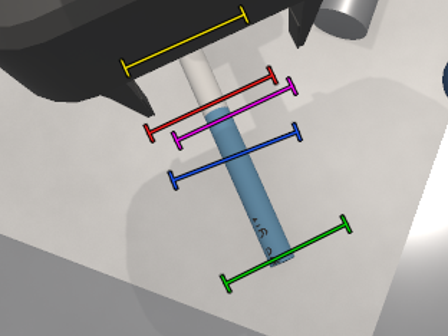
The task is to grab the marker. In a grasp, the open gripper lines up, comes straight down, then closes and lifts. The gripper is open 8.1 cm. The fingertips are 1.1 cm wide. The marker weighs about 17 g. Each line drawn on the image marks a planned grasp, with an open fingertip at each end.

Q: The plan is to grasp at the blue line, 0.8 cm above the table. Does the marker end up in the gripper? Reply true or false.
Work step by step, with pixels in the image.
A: Open fingertips: [172, 180] and [297, 131]
Way in: clear.
The fingers overlap it by 0.8 cm from their tips.
Width at the pads: 1.5 cm
Once gripped, the pads press on it about 5° from head-on.
Weight: about 17 g
Center of mass: [235, 156], 0.1 cm horizontally from the middle of where it's gripped
The pads can hold that.
Answer: true
